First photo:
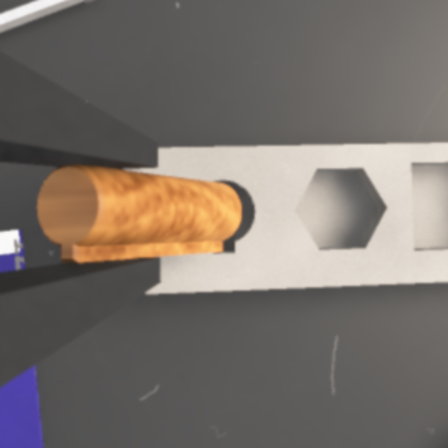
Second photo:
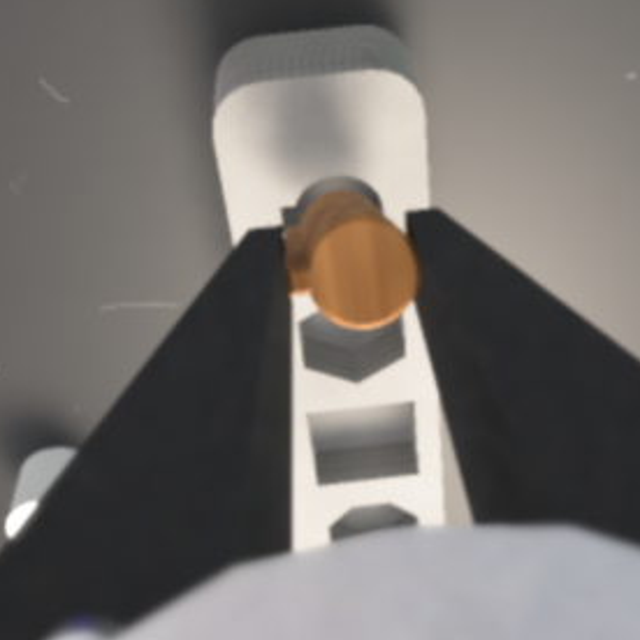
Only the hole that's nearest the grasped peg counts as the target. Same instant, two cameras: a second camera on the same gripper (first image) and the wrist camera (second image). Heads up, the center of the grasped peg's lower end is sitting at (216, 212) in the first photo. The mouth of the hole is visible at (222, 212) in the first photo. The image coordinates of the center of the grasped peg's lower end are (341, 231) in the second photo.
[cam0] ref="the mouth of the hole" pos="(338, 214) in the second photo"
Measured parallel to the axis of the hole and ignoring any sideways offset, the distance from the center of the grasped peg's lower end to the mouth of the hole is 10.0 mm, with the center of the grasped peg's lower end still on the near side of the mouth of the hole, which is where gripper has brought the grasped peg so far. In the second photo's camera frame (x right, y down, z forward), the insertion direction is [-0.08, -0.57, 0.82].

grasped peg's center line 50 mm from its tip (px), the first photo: (112, 207)
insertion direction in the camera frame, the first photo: [-0.10, 0.03, 0.99]
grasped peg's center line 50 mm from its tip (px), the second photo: (356, 260)
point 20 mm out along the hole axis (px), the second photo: (344, 264)
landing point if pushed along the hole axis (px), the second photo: (338, 207)
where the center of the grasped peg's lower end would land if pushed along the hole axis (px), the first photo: (216, 212)

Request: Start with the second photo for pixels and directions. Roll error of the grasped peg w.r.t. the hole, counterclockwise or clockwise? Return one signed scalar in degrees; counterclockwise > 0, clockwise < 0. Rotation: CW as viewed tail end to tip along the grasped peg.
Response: 0

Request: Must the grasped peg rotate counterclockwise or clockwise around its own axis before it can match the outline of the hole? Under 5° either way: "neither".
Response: neither

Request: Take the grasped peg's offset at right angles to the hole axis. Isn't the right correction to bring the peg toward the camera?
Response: No

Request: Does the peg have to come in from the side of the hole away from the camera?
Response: No

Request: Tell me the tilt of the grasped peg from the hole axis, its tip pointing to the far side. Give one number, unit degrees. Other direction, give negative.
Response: 28
